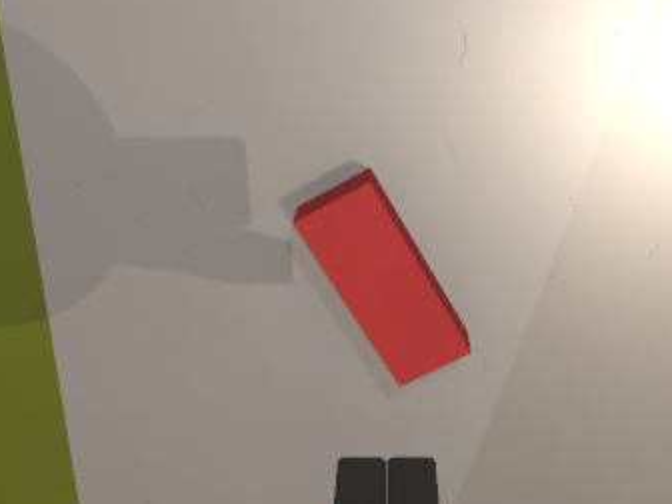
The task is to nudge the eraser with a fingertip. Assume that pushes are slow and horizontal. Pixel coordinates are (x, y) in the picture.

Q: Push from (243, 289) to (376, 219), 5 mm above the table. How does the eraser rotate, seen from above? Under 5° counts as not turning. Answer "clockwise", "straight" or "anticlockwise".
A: clockwise
